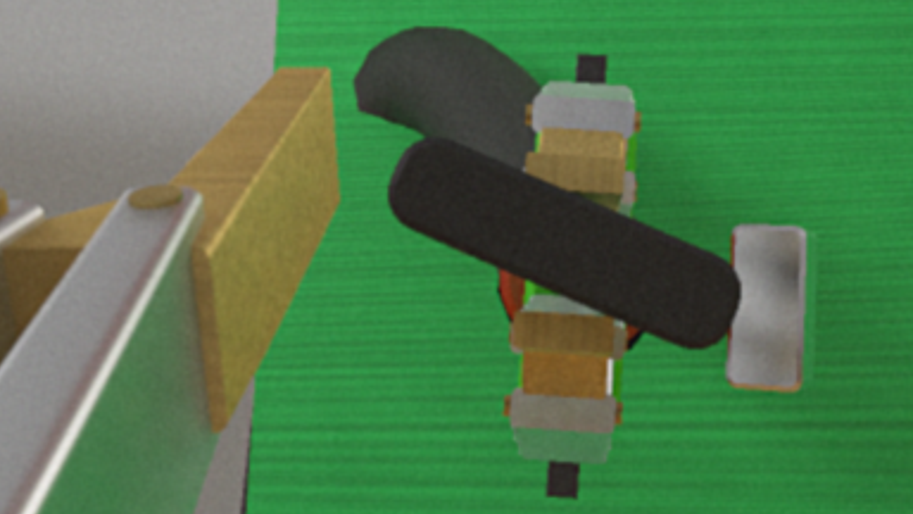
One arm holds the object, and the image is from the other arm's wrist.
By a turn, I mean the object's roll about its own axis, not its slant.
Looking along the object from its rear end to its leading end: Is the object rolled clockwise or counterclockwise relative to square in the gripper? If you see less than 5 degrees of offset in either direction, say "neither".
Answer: Counterclockwise
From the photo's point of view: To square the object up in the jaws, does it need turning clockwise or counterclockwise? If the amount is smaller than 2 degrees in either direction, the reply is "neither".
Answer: Counterclockwise
